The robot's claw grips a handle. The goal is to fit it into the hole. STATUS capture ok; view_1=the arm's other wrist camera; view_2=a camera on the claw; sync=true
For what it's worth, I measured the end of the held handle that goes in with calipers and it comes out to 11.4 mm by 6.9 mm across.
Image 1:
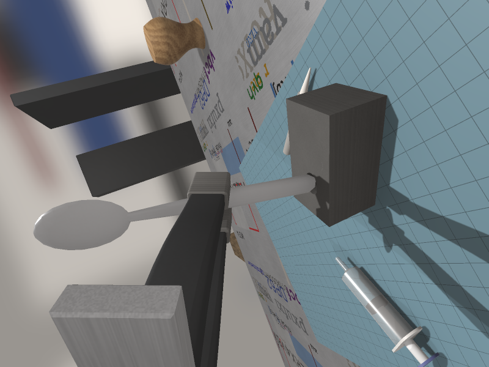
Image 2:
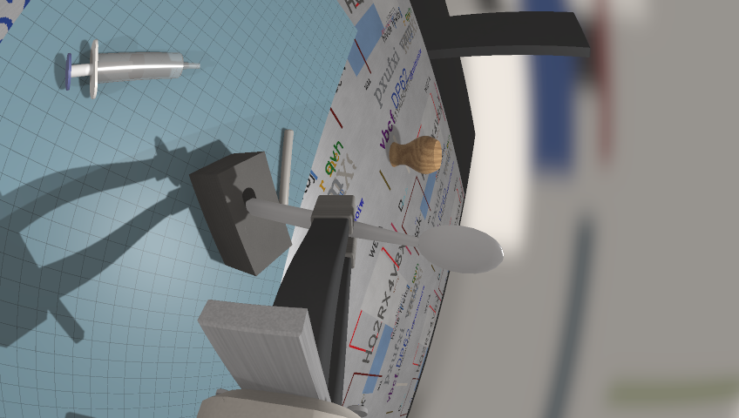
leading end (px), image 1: (313, 182)
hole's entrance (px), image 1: (311, 183)
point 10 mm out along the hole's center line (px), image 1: (297, 189)
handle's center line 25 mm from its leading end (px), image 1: (275, 189)
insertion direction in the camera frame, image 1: [0.89, -0.35, 0.28]
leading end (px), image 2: (248, 205)
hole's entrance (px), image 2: (249, 199)
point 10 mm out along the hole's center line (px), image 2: (260, 200)
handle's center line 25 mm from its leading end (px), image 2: (280, 213)
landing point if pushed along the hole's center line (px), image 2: (247, 205)
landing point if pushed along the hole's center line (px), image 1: (314, 181)

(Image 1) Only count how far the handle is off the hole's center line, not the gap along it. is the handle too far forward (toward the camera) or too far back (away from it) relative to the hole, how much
too far forward, 4.4 mm

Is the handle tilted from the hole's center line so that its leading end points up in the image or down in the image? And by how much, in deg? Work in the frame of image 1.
11° down

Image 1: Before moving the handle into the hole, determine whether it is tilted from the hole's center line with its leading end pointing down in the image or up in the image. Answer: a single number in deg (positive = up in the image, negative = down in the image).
-11
